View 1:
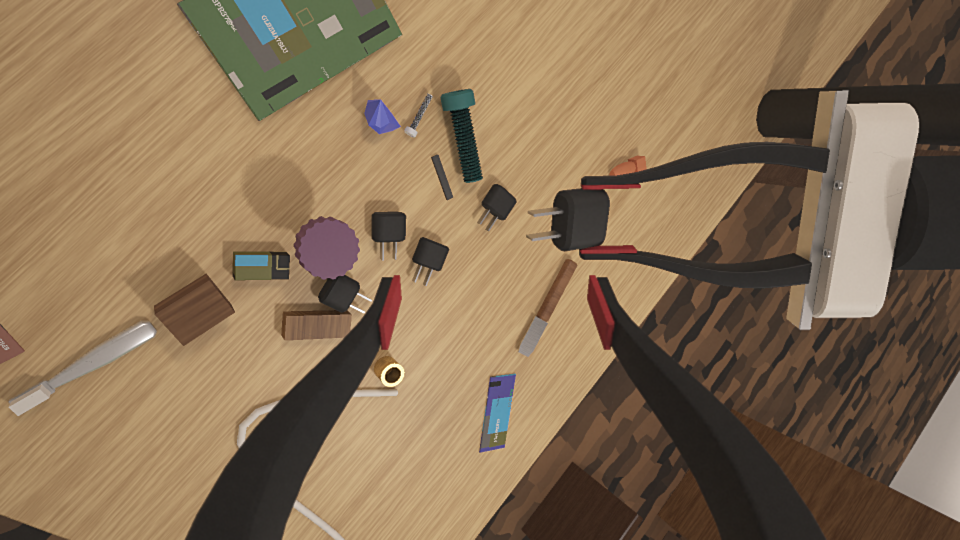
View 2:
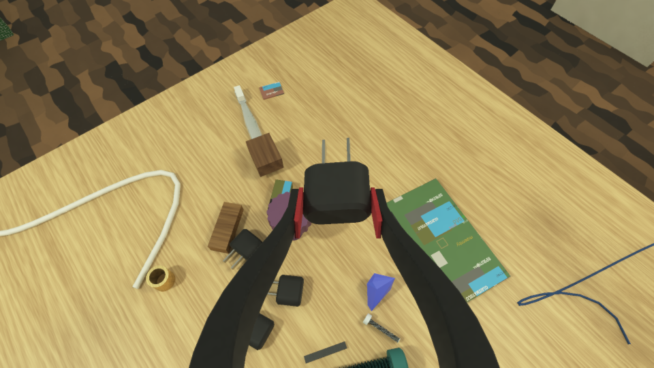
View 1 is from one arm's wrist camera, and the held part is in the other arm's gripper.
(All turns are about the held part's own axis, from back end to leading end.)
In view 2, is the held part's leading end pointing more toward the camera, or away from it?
Away
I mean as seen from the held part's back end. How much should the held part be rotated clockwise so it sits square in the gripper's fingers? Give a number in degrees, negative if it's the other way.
7
